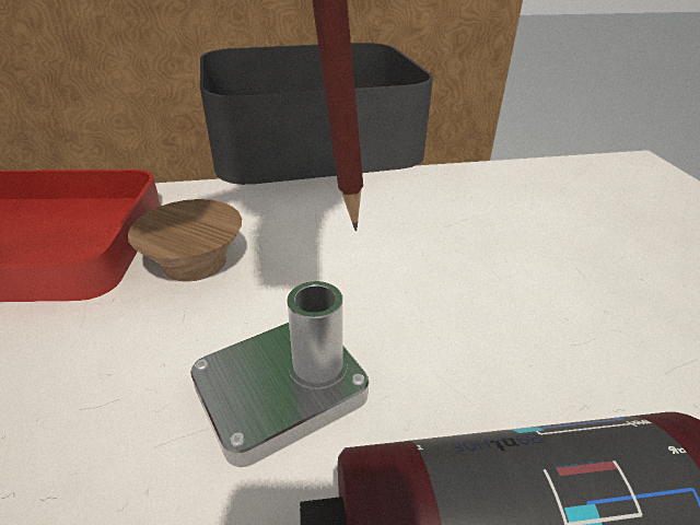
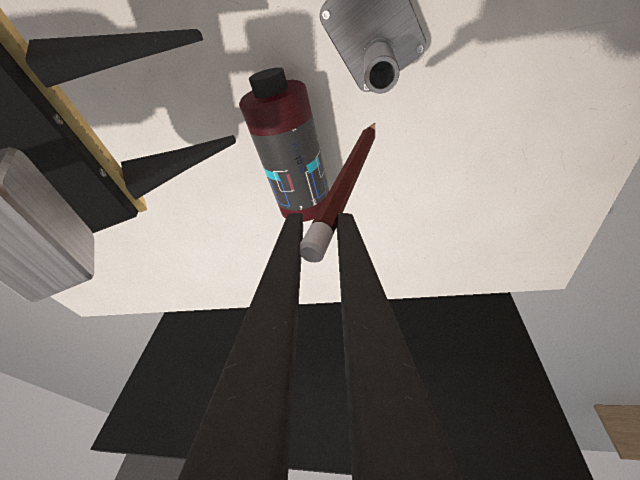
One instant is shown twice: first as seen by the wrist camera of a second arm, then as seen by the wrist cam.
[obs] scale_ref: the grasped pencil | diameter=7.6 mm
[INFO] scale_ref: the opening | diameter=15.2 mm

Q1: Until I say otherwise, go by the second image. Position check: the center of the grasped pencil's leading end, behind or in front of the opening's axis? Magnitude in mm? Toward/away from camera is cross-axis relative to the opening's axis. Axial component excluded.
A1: 13.5 mm behind
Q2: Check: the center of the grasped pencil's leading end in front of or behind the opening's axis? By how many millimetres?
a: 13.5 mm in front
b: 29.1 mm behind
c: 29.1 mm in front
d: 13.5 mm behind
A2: d
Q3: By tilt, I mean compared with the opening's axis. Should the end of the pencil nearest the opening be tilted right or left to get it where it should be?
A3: left
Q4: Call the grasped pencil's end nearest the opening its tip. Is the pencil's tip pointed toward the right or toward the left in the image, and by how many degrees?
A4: Toward the right, 10°
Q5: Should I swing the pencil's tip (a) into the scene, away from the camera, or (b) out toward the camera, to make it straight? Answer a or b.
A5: b
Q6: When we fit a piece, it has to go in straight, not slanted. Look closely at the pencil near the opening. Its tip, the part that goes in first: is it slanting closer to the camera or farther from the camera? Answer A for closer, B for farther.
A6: B
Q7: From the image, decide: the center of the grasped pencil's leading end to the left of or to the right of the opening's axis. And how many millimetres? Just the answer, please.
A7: 7.7 mm left
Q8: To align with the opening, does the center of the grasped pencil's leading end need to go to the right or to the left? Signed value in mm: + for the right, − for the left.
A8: 7.7
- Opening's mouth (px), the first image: (315, 298)
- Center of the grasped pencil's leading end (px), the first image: (355, 230)
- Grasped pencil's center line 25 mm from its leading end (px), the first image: (348, 168)
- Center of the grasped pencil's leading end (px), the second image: (374, 123)
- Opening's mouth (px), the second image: (381, 75)
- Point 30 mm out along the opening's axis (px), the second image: (384, 92)
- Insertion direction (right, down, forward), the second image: [0.10, -0.71, 0.70]
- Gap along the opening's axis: 33.9 mm
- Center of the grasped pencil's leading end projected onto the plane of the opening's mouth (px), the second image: (372, 101)
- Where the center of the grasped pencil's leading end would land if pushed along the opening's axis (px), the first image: (354, 307)
